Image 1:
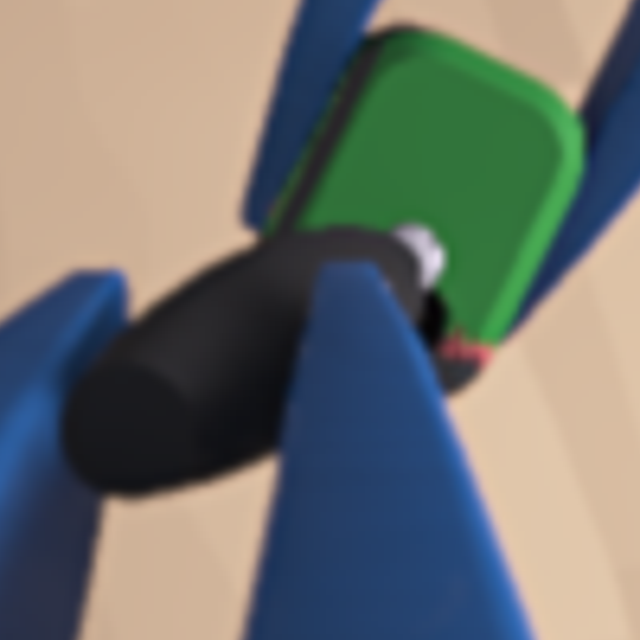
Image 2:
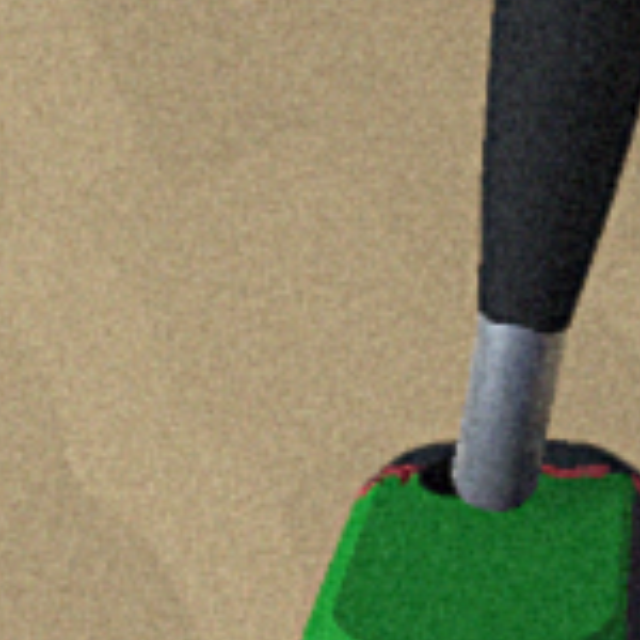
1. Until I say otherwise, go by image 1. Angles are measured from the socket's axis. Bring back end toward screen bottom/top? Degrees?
Toward screen bottom, 4°

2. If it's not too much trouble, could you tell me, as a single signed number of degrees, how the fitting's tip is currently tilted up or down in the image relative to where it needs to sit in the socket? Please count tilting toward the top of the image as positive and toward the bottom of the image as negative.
-4°

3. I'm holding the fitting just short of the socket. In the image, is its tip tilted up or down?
Down

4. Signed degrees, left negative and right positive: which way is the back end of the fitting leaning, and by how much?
-12°

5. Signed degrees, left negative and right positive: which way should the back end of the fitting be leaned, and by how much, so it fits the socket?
+12°

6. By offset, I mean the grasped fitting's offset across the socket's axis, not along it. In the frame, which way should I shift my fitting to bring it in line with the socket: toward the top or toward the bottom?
bottom

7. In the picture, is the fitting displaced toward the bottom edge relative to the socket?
No
